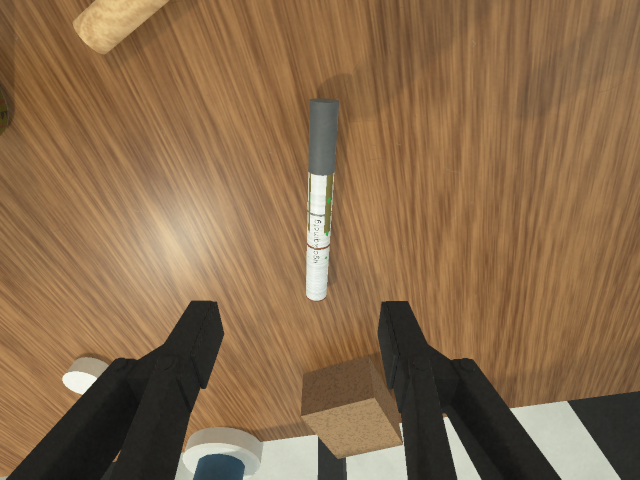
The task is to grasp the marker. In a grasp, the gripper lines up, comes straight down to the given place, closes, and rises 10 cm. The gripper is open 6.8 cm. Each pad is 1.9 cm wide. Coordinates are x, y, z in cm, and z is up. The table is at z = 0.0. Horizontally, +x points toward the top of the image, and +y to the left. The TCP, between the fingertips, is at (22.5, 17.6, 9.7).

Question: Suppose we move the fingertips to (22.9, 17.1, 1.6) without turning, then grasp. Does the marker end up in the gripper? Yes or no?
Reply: No

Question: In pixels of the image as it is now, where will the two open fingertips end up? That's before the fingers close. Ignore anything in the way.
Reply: (262, 219) and (368, 219)

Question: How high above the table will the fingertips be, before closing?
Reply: 1.6 cm
